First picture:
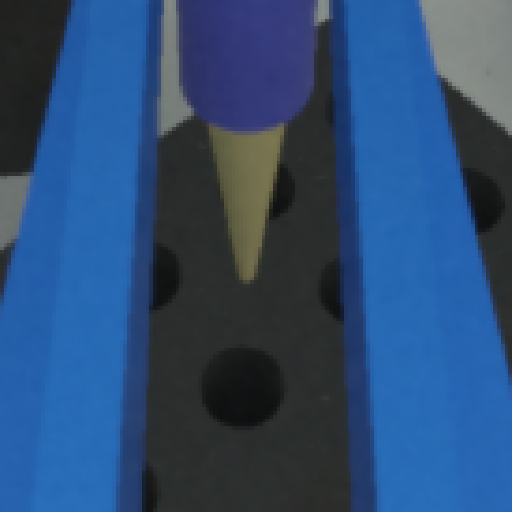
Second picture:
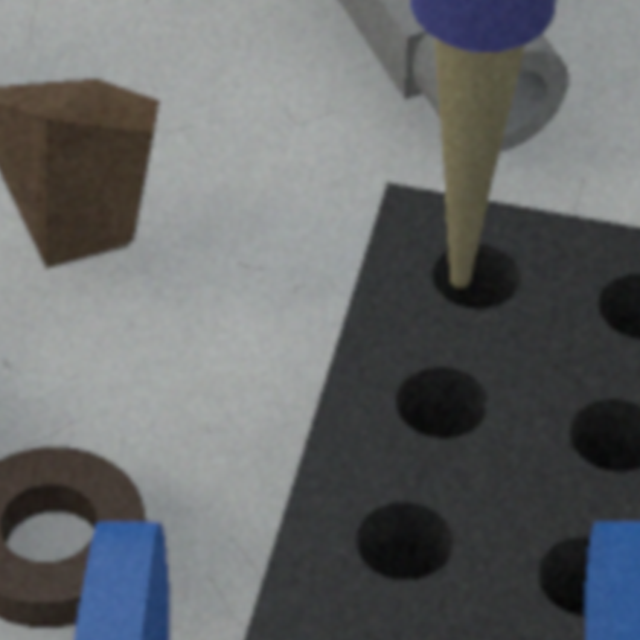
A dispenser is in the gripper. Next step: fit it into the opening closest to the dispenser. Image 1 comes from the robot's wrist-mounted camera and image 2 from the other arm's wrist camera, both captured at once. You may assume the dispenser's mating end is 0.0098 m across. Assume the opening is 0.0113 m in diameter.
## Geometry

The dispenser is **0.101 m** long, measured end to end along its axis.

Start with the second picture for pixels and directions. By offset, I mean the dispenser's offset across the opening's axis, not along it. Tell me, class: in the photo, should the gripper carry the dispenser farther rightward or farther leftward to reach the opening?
It should carry it farther leftward.

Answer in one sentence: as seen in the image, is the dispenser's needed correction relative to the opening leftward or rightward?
Its needed correction is leftward.

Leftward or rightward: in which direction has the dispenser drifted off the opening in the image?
Rightward

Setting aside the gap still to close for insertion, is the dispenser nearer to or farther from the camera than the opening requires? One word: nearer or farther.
nearer

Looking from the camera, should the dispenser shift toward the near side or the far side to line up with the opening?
Far side
